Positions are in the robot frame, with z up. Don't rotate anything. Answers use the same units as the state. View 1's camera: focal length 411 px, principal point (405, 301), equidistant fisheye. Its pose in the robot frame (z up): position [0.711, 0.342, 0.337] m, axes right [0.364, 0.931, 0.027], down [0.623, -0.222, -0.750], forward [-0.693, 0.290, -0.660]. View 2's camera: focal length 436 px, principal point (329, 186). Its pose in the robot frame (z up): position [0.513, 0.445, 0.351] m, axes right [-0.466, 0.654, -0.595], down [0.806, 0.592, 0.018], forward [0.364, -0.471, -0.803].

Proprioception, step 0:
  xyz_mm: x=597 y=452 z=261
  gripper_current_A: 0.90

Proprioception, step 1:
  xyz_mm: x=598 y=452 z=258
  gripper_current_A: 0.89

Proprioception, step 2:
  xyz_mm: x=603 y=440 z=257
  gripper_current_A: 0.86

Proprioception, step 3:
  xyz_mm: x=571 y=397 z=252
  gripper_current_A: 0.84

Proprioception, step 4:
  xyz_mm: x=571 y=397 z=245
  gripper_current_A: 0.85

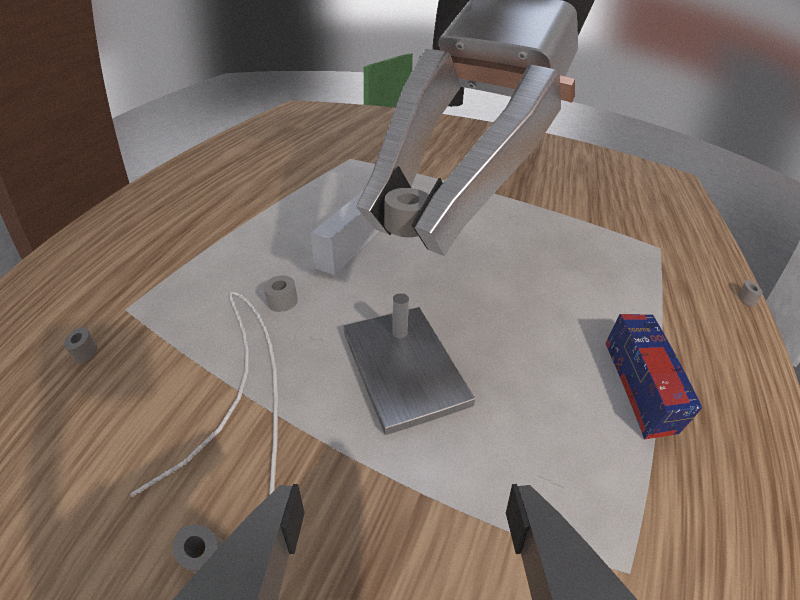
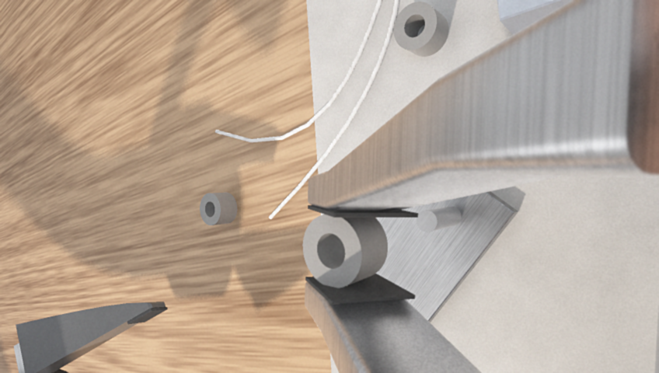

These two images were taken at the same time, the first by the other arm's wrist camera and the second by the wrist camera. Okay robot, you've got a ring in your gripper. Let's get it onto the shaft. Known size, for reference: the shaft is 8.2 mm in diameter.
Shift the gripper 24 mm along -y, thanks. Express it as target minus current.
x=0 y=-24 z=0

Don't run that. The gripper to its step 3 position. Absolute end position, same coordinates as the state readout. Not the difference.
x=571 y=397 z=252
